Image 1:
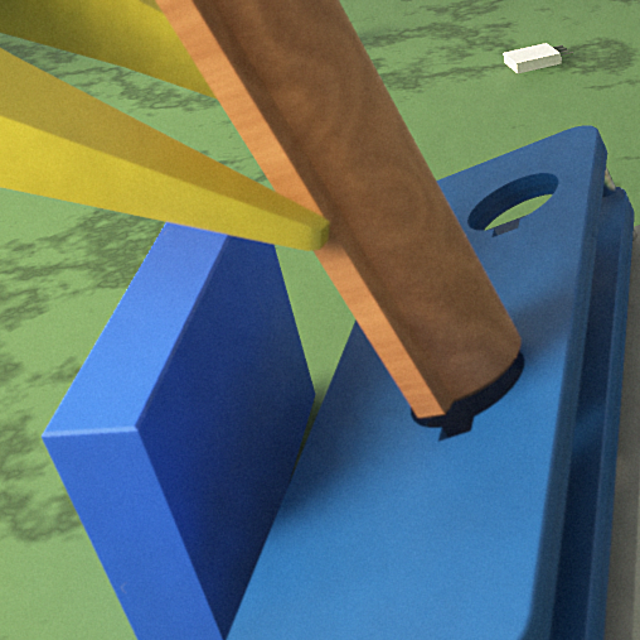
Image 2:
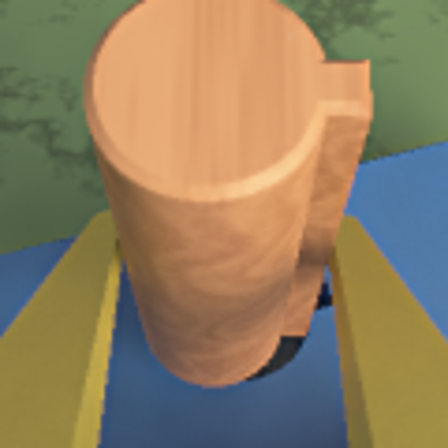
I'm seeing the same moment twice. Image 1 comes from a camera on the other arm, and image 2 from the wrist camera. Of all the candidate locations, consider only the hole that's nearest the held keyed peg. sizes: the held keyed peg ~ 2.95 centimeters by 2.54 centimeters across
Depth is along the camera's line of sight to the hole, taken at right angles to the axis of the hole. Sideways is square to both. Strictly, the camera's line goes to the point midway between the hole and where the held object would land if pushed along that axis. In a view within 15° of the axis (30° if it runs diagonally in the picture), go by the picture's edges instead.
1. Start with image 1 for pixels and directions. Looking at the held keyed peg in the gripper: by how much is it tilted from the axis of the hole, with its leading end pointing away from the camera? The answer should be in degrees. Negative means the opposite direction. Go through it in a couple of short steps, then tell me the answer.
Leading end at (468, 369)
50 mm back along its center line: (343, 153)
If it were straight, that would be at (341, 156)
The difference has a component of 2.4 px away from the camera
At about 1.56 px/mm, that's 2.4 / 1.56 = 1.5 mm
Its rear end leans asin(1.5 / 50) = 2° that way, so its leading end points towards the camera
=> -2

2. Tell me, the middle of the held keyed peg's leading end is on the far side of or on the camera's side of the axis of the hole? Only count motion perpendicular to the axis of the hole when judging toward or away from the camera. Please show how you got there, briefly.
Image 1: leading end at (468, 369), hole at (467, 385)
Image 2: leading end at (213, 319), hole at (240, 311)
Let g be the gap along the axis, d the offset away from image 1's camera, and s the offset to the right in image 1
s ≈ 1.9 mm
In image 1 it looks 2.8 mm out along the axis: 0.89 g + 0.46 d = 2.8
In image 2 it looks -2.3 mm out along the axis: 0.28 g - 0.74 d + 0.61 s = -2.3
Solving: g = 0.6 mm, d = 4.9 mm
=> far side

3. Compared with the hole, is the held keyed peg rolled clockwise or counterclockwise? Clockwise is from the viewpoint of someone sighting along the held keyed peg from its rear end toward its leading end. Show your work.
Across its leading end, its midline runs from (425, 376) to (513, 361)
Matched to the hole, that would run from (420, 385) to (517, 352)
So it's rolled about 17° clockwise
=> clockwise

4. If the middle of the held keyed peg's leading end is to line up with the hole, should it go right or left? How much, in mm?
left, 1.9 mm

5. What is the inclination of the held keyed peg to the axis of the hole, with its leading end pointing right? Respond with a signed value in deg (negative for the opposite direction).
-1
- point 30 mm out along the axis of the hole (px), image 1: (393, 263)
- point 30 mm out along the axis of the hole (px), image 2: (249, 258)
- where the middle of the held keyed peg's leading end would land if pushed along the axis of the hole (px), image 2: (213, 320)
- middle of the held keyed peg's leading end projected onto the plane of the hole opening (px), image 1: (469, 370)
